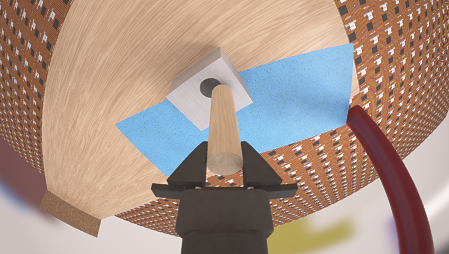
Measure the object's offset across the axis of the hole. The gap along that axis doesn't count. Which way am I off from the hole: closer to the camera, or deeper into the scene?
Deeper into the scene.

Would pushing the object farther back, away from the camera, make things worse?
Yes

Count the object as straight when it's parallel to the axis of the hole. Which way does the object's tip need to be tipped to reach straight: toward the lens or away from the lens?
Toward the lens, by 4°.

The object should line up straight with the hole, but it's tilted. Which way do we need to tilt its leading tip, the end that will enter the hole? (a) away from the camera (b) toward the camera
b

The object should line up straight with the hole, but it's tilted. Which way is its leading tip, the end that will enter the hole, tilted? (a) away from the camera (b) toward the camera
a

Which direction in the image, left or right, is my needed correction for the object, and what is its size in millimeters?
Left, 15.8 mm

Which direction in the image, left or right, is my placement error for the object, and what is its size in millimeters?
Right, 15.8 mm

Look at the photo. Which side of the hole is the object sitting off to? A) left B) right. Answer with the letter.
B
